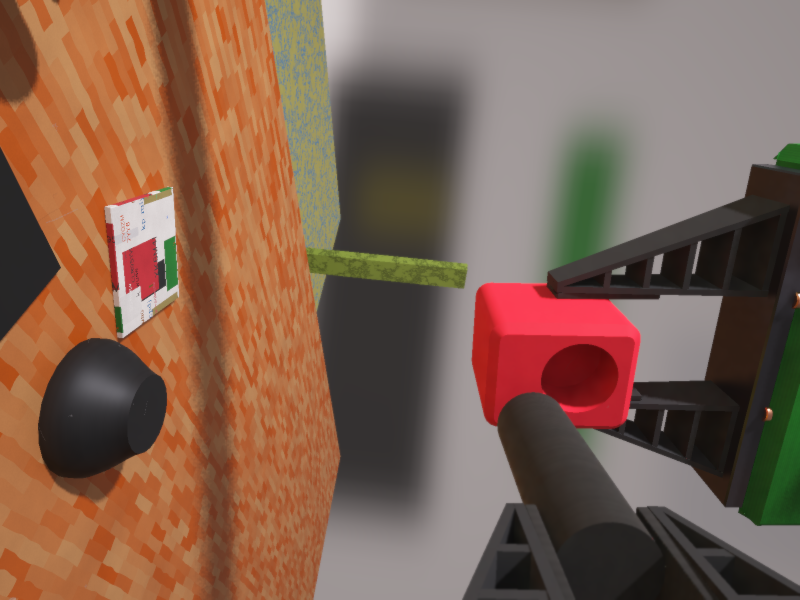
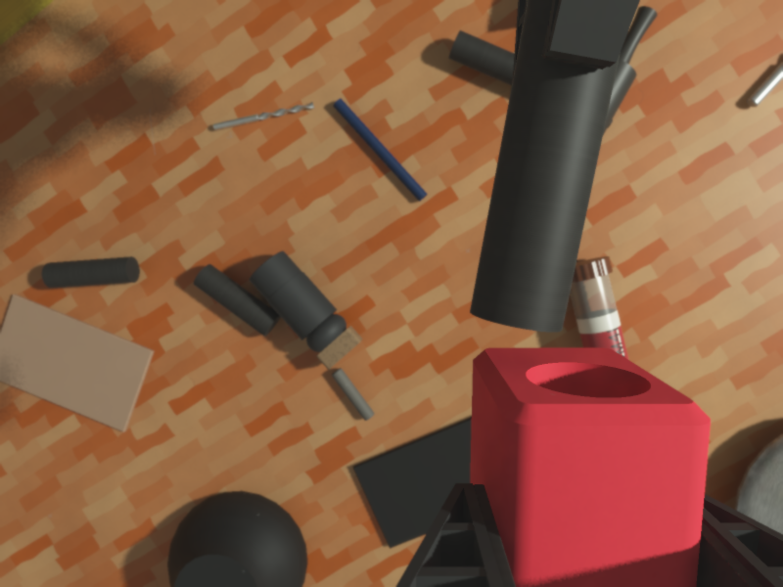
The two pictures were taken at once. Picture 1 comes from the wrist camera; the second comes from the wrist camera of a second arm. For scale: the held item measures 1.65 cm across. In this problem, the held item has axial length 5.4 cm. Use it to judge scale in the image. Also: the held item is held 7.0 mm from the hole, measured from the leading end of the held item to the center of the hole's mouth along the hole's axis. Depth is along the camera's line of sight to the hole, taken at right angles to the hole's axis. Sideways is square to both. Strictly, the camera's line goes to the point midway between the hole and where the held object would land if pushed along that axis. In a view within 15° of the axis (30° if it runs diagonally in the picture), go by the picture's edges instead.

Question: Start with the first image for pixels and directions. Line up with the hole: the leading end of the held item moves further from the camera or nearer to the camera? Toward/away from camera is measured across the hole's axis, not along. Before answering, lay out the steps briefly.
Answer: The first image: tip at [531, 424], hole at [579, 378]
The second image: tip at [515, 320], hole at [586, 378]
Let g be the gap along the axis, d the offset away from the first image's camera, and s the offset to the right in the first image
s ≈ -15.1 mm
In the first image it looks 4.3 mm out along the axis: 0.53 g + 0.84 d + 0.08 s = 4.3
In the second image it looks 9.1 mm out along the axis: 0.96 g - 0.21 d - 0.19 s = 9.1
Solving: g = 7.0 mm, d = 2.2 mm
Answer: Nearer
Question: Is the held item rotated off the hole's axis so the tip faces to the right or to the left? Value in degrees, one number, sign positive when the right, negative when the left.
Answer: -4
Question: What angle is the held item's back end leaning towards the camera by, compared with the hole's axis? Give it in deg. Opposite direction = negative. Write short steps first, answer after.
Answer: If it were straight, the held item would be seen about 34° from end-on
It's seen about 25° from end-on
Its back end leans 34 - 25 = 9° nearer to the camera, so its tip points further from the camera
Answer: 9
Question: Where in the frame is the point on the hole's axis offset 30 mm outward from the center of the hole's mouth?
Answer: [622, 450]
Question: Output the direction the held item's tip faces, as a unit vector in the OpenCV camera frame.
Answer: [0.02, -0.18, 0.98]
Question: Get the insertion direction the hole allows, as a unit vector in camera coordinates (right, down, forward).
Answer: [0.02, -0.34, 0.94]
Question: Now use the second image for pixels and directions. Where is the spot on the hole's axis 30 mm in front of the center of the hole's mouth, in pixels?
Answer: [596, 188]
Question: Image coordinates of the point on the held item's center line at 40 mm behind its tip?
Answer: [560, 92]
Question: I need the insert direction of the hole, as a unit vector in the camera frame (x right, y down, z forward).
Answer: [0.00, 0.99, 0.15]
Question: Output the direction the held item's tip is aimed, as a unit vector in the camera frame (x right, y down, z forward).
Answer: [-0.16, 0.98, 0.13]
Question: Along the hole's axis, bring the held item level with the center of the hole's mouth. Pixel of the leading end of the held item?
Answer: [513, 358]
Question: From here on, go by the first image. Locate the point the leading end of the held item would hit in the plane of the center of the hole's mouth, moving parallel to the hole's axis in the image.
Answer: [526, 409]
